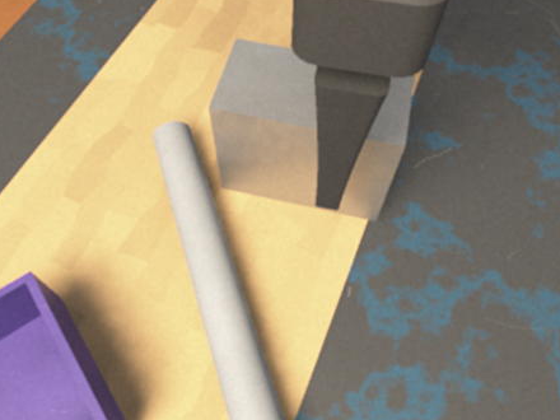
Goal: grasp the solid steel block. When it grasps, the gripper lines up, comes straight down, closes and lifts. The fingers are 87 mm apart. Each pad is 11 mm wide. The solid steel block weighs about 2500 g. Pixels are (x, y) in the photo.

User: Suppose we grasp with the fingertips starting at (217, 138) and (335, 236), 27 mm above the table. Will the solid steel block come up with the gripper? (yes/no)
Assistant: no
